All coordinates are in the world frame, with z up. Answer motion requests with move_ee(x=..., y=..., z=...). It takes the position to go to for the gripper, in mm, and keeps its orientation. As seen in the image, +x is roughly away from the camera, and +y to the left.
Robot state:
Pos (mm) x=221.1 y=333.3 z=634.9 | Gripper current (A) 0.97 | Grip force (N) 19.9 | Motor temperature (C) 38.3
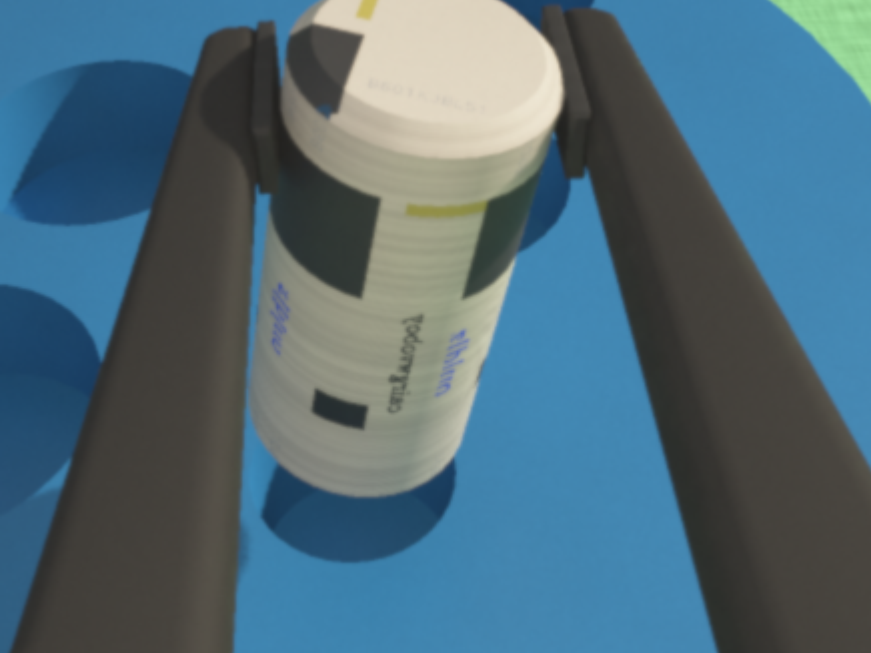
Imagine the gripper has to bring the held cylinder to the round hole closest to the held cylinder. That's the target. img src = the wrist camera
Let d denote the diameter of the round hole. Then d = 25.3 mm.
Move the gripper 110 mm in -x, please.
move_ee(x=111.1, y=333.3, z=634.9)
